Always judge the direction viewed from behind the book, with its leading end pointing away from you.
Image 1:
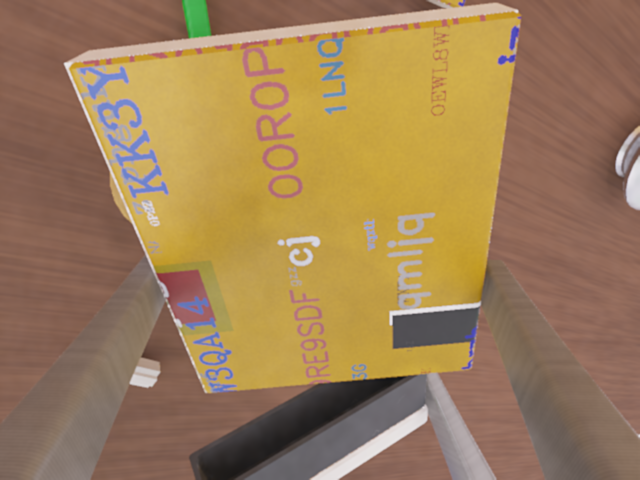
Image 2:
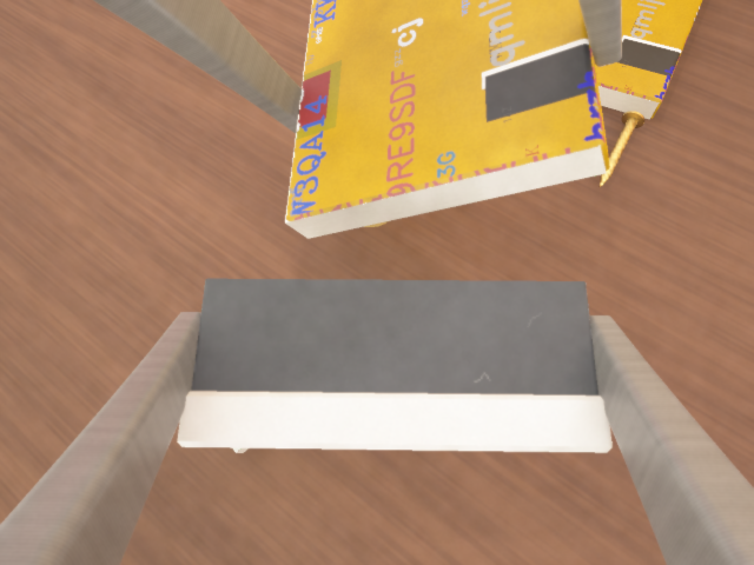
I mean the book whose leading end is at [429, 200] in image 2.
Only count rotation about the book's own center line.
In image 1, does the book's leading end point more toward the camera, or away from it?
Away

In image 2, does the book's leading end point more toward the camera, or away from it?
Toward

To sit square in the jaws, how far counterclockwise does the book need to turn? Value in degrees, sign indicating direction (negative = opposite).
-2
